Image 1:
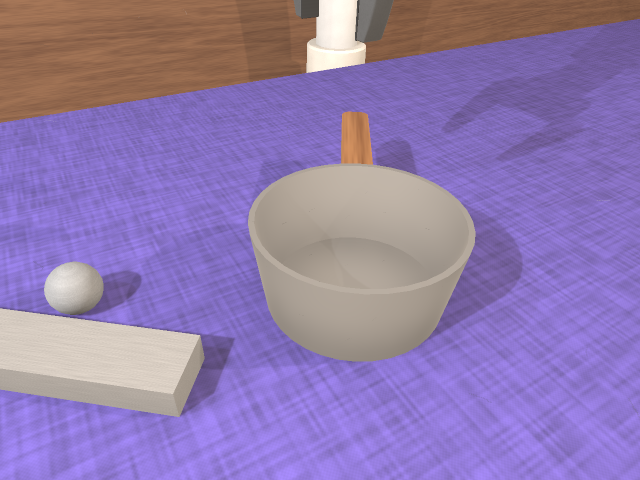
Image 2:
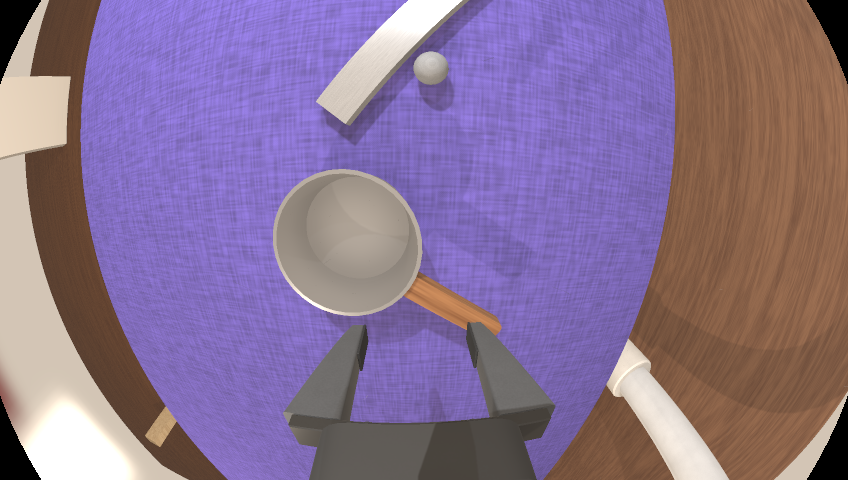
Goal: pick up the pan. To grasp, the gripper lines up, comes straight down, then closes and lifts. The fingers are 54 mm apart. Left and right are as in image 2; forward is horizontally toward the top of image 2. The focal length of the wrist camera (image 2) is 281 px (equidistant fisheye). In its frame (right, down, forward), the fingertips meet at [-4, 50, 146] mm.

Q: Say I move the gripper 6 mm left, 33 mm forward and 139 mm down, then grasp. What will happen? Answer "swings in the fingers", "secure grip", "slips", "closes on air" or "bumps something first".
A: swings in the fingers

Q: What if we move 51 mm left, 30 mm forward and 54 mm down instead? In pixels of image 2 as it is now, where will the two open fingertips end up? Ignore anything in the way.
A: [304, 248] and [379, 247]

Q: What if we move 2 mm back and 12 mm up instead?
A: [364, 349] and [470, 346]

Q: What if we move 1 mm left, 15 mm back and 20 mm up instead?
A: [364, 378] and [469, 375]

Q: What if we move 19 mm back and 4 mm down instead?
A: [371, 353] and [463, 351]

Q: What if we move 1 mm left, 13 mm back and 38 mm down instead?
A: [375, 315] and [454, 313]

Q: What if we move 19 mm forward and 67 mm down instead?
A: [378, 255] and [452, 253]

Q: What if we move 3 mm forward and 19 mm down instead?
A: [371, 309] and [461, 307]
